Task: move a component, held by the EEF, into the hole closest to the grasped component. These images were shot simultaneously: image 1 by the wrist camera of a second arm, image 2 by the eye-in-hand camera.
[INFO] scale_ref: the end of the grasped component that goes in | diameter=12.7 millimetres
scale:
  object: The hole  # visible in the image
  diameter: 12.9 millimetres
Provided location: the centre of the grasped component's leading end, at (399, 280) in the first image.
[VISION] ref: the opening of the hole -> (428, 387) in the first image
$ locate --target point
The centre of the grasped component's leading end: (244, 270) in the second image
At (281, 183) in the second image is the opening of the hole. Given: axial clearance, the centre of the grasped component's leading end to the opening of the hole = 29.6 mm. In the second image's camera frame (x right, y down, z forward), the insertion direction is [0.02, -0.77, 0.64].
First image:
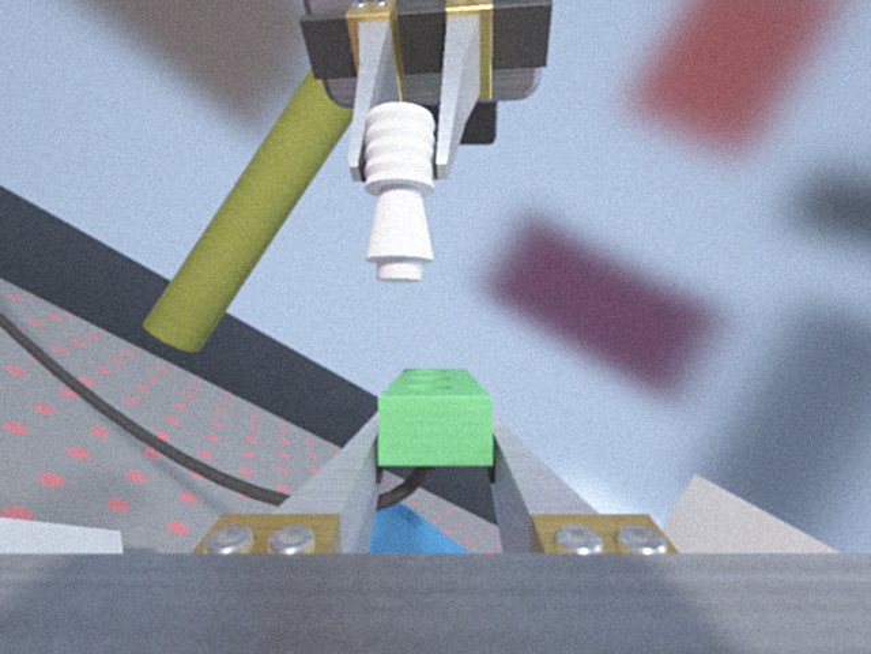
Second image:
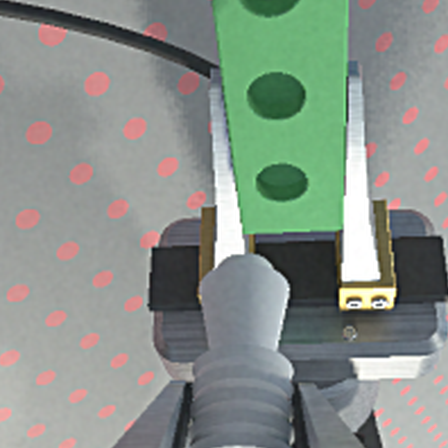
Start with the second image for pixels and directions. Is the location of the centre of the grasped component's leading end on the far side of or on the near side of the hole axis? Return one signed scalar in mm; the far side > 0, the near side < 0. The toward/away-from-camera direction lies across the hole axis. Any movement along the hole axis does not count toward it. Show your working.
The second image: tip at (244, 270), hole at (281, 183)
The first image: tip at (399, 280), hole at (428, 387)
Let g be the gap along the axis, d the offset away from the second image's camera, and s the offset to the right in the second image
s ≈ -8.4 mm
In the second image it looks 18.8 mm out along the axis: 0.71 g + 0.71 d + 0.02 s = 18.8
In the first image it looks 29.8 mm out along the axis: 0.99 g - 0.11 d - 0.01 s = 29.8
Solving: g = 29.7 mm, d = -3.0 mm
Answer: -3.0

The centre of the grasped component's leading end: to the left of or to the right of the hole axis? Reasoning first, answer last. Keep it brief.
Tip at (244, 270), hole at (281, 183)
Gap along the axis ≈ 29.6 mm
Pushed straight in, it lands at (246, 175)
Its miss has a component of 34.7 px left
Scale that way ≈ 4.11 px/mm
Offset = 34.7 / 4.11 = 8.4 mm
Answer: Left

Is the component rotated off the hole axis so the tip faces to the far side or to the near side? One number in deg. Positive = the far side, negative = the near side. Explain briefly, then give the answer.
Tip at (244, 270)
30 mm back along its center line: (242, 391)
If it were straight, that would be at (241, 391)
The difference has a component of 0.0 px to the far side
At about 2.6 px/mm, that's 0.0 / 2.6 = 0.0 mm
Its back end leans asin(0.0 / 30) = 0° that way
Answer: 0

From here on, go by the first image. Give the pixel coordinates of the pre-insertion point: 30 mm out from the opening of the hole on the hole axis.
(428, 277)

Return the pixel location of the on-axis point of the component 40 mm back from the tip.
(399, 139)

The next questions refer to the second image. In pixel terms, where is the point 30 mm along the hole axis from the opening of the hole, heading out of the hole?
(283, 279)

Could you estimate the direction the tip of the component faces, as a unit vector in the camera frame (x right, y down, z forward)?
[0.02, -0.77, 0.64]

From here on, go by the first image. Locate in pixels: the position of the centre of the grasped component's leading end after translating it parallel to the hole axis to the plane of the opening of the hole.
(399, 385)
